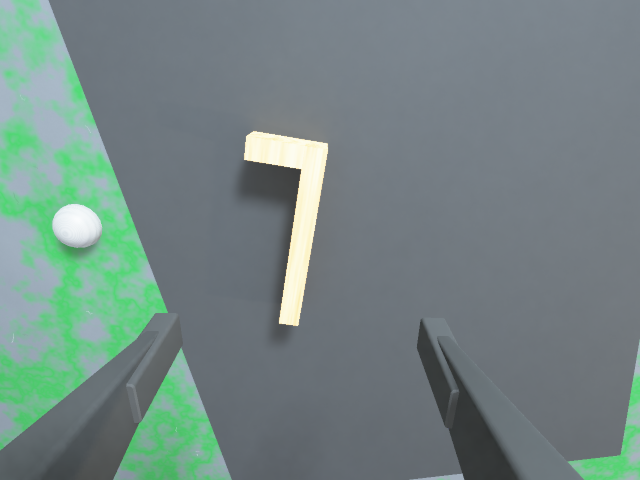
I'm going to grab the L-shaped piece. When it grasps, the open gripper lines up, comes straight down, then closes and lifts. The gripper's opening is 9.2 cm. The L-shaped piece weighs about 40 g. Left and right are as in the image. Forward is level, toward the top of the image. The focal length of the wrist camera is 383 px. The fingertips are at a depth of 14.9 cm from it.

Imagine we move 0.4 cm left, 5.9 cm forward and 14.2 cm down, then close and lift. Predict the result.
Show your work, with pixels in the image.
Open fingertips: (235, 129) and (371, 132)
Their height above the table: 0.2 cm
Way in: clear.
The fingers overlap it by 2.5 cm from their tips.
They meet a corner or a slope.
That's too steep for friction to hold.
Answer: It slips out as the fingers close.

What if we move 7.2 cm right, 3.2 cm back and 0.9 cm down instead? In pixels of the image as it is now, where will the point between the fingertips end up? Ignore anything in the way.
(466, 381)

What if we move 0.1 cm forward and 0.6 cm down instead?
(300, 321)

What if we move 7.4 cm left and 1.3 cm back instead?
(116, 358)

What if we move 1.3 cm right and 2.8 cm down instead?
(332, 294)

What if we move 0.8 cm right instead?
(321, 331)

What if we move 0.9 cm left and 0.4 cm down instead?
(277, 325)

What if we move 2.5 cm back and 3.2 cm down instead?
(304, 334)

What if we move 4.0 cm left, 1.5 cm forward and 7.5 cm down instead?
(235, 228)
